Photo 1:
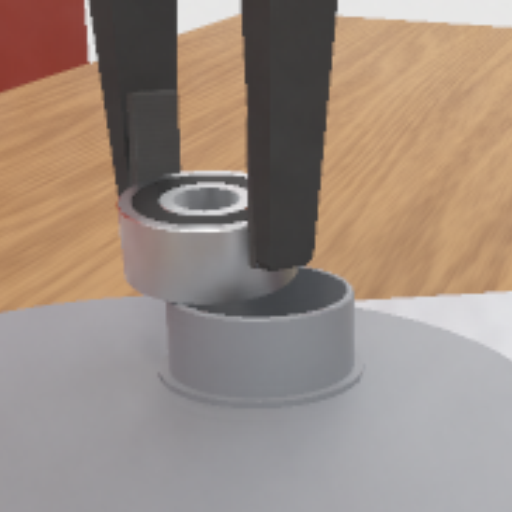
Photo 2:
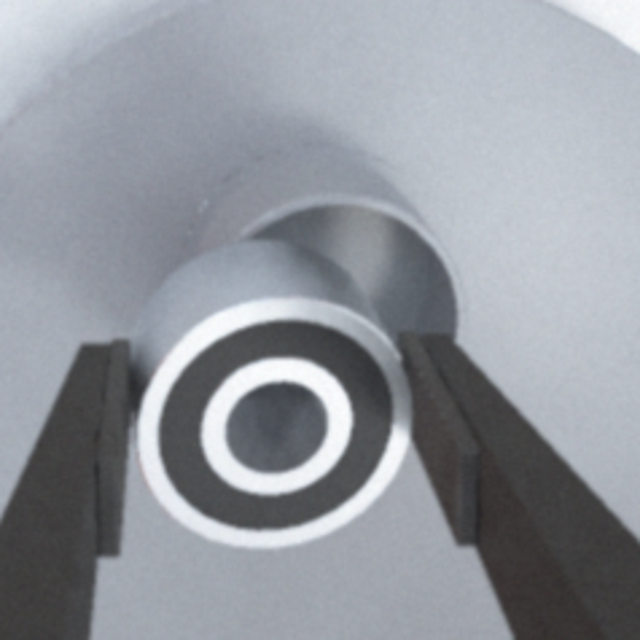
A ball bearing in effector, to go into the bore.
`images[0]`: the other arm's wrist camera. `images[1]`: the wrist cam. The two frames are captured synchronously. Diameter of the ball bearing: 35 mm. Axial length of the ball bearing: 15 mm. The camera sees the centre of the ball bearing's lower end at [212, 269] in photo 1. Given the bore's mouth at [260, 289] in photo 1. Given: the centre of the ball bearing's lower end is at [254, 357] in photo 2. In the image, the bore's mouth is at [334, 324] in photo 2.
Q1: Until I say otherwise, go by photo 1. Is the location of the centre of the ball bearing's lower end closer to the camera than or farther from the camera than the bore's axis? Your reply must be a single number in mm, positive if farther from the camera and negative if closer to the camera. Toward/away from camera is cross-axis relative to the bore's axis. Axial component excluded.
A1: +7.1
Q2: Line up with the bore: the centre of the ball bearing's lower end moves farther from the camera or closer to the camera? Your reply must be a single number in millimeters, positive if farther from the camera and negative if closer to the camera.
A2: -7.1
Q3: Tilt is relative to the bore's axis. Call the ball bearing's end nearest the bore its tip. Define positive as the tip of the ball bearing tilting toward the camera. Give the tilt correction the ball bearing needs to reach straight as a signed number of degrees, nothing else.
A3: 6
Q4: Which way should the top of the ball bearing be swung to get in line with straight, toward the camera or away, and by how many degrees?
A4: Away from the camera, 6°
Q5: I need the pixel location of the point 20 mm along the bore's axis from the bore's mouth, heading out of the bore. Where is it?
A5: [257, 193]
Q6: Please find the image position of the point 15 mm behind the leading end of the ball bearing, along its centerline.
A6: [207, 200]
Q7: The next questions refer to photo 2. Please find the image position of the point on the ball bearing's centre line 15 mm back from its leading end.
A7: [276, 425]
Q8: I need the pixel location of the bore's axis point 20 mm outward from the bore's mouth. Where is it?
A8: [365, 400]
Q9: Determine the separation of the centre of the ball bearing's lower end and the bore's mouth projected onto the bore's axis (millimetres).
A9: 2.2 mm
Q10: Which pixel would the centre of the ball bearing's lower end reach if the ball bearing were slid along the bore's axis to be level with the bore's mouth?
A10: [253, 349]
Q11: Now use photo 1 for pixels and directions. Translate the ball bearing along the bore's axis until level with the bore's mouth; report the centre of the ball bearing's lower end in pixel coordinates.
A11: [212, 279]
